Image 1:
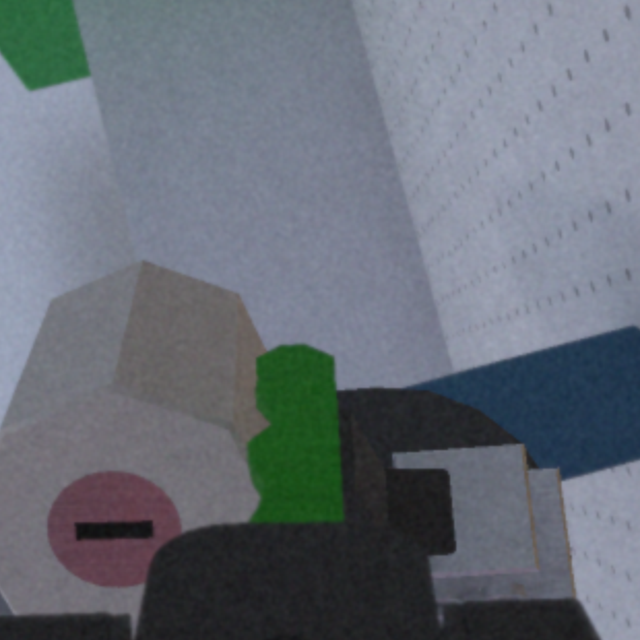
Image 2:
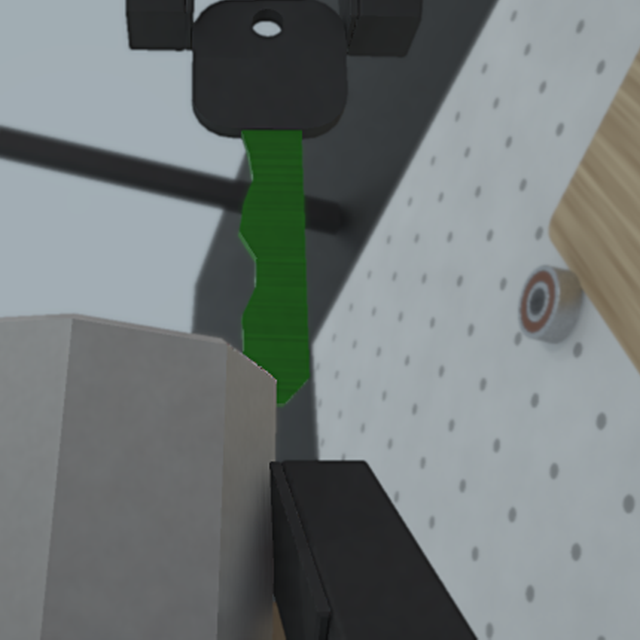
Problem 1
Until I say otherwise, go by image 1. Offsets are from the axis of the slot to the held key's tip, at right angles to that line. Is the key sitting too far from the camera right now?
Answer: No
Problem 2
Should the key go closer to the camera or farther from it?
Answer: Farther
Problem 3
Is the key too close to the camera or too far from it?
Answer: Too close
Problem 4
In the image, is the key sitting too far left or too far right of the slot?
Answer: Right
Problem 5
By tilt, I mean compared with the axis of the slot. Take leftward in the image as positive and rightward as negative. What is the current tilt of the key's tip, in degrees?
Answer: -2°
